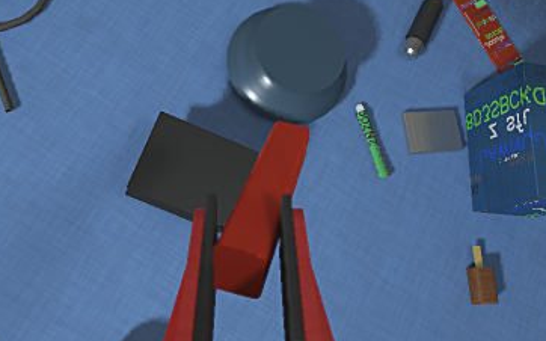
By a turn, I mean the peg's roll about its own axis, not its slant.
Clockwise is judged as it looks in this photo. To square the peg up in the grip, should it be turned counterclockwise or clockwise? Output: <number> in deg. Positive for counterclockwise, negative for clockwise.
7.7
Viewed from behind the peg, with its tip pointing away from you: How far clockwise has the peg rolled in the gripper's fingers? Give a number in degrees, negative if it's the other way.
7.7
